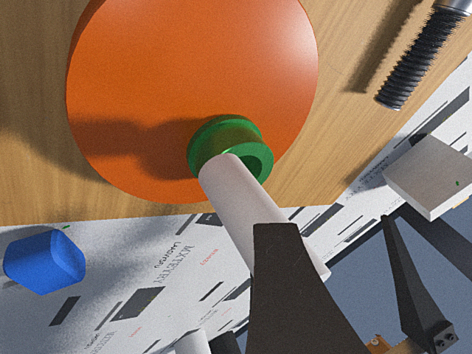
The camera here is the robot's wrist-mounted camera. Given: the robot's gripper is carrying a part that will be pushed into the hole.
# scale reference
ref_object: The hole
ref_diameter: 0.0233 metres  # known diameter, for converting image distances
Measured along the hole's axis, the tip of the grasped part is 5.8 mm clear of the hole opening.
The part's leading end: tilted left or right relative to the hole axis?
left
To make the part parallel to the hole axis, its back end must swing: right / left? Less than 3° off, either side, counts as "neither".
left
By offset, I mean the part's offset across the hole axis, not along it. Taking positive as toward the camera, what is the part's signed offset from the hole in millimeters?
+16 mm
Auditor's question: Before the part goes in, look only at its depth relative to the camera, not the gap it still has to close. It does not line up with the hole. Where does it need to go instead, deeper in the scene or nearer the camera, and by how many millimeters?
Deeper in the scene, 16 mm
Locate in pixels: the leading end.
(220, 172)
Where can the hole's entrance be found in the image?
(240, 175)
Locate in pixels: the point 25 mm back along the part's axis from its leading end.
(252, 219)
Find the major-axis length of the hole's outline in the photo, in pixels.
50 px
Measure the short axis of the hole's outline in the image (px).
31 px
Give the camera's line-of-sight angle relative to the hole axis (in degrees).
51°
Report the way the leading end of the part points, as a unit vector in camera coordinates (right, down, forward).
[-0.48, -0.65, 0.60]
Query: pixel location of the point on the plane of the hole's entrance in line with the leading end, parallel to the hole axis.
(215, 163)
